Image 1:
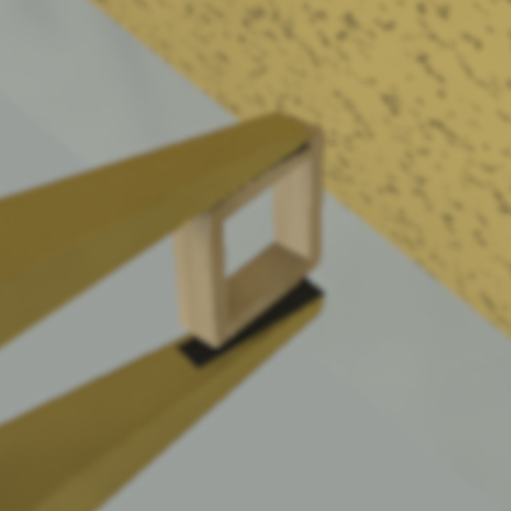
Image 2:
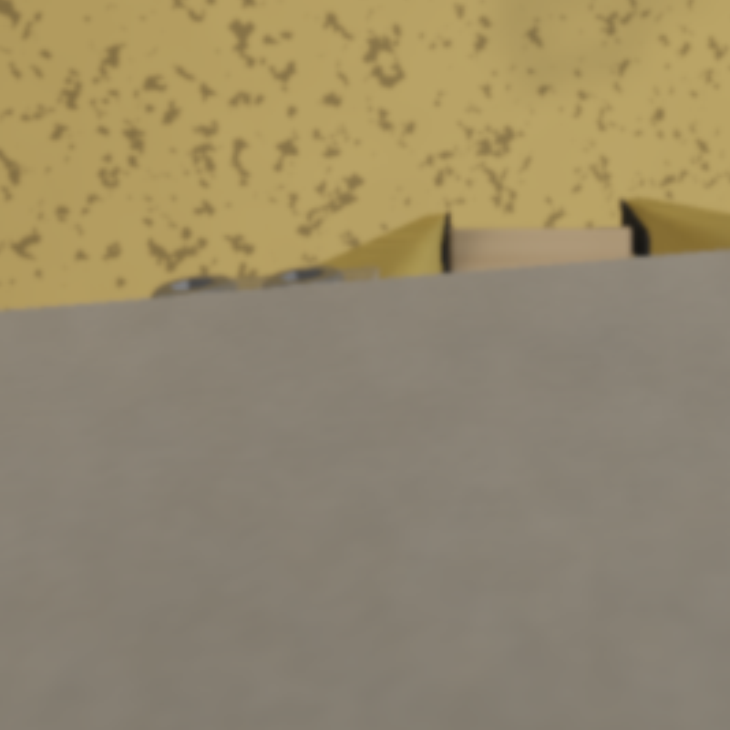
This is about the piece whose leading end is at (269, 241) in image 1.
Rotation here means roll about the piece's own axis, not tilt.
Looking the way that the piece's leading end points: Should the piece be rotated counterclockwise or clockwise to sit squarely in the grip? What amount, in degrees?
5 degrees clockwise

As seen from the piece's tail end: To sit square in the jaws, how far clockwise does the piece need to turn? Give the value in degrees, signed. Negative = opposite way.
5
